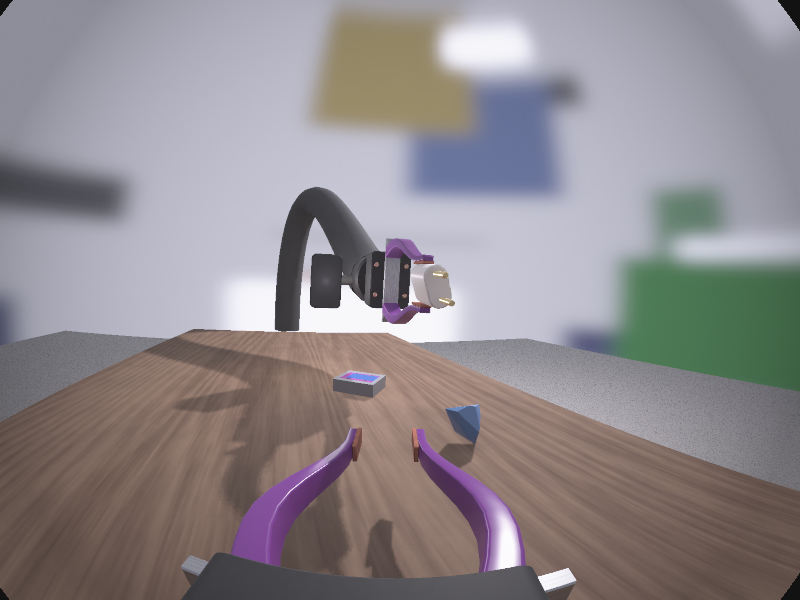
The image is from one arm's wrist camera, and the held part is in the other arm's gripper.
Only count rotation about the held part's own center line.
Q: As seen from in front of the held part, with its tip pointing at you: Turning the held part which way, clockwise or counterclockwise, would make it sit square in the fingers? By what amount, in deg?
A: clockwise, 19 degrees
